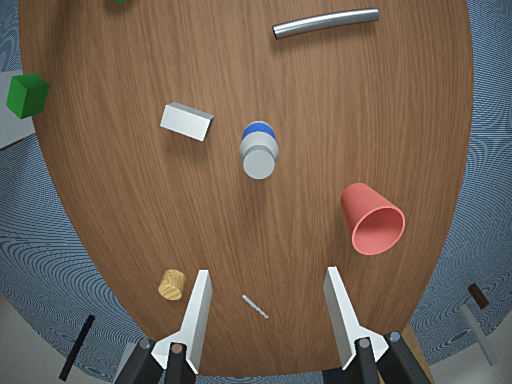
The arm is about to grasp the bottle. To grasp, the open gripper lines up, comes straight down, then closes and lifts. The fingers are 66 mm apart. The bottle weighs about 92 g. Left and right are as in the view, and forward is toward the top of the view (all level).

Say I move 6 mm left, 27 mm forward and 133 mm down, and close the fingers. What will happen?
It's held firmly, and lifts cleanly.

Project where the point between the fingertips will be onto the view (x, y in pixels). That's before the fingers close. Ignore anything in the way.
(257, 157)

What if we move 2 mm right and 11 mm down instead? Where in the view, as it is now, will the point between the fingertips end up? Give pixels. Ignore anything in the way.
(271, 268)

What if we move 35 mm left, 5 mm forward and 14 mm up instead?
(201, 292)

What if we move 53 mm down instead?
(265, 227)

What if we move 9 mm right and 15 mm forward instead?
(287, 262)
